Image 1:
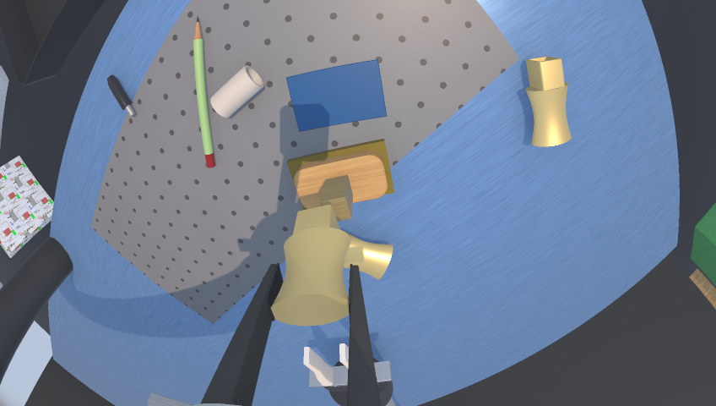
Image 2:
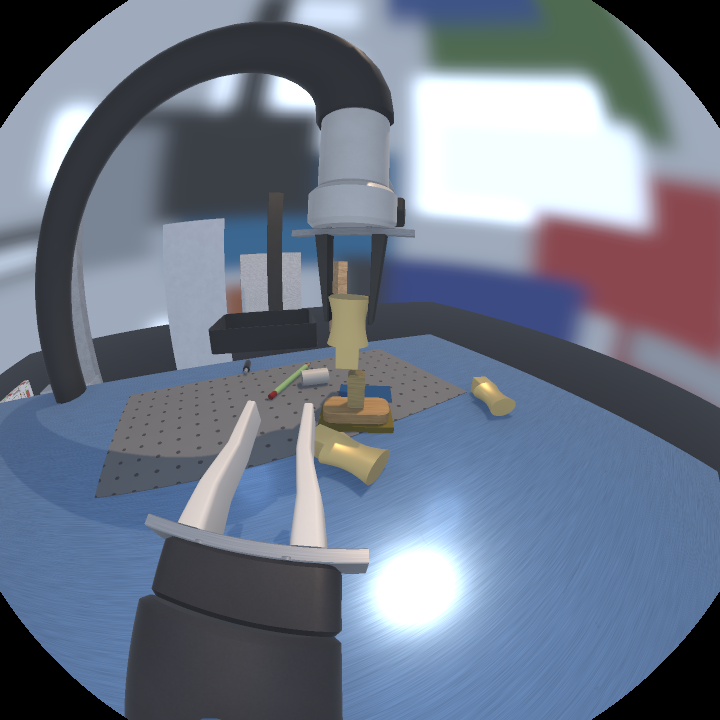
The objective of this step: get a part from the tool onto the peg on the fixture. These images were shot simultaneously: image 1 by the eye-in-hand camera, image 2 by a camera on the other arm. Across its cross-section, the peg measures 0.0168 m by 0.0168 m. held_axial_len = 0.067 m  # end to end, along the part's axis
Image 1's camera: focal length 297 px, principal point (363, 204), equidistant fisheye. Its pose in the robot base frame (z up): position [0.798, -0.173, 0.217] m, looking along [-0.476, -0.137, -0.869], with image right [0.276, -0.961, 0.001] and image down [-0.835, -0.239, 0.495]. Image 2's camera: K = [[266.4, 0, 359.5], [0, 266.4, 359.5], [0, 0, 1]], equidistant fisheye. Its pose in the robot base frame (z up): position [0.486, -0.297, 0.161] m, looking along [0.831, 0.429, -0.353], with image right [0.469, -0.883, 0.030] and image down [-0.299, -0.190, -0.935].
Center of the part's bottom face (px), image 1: (319, 221)
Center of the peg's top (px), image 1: (335, 212)
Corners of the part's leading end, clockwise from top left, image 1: (296, 211), (331, 203), (340, 231), (308, 237)
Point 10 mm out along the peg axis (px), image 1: (334, 220)
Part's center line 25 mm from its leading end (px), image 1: (316, 249)
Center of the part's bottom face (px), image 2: (346, 364)
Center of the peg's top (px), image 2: (356, 372)
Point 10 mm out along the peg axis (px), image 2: (356, 363)
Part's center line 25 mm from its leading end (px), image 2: (347, 340)
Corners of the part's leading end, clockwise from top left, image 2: (336, 358), (357, 359), (358, 369), (335, 368)
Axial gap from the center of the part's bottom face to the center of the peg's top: 0.9 cm
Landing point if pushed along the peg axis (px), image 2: (346, 372)
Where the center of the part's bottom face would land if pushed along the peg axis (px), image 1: (320, 214)

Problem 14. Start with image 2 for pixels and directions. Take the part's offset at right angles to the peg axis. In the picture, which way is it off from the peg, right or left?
left

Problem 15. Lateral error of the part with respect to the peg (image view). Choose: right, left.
Left

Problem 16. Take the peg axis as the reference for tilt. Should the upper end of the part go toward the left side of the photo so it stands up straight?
Yes

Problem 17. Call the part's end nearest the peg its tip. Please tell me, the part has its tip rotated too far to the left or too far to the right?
Too far to the left.

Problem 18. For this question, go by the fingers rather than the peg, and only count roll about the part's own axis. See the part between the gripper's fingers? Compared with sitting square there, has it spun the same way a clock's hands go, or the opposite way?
It has spun the opposite way to a clock's hands, by 12°.

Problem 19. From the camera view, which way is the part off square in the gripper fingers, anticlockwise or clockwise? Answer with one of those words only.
anticlockwise

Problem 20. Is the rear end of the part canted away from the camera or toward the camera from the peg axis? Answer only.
Toward

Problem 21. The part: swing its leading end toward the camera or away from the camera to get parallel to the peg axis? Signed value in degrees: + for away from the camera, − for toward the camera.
-5

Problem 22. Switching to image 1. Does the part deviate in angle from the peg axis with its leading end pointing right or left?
Left
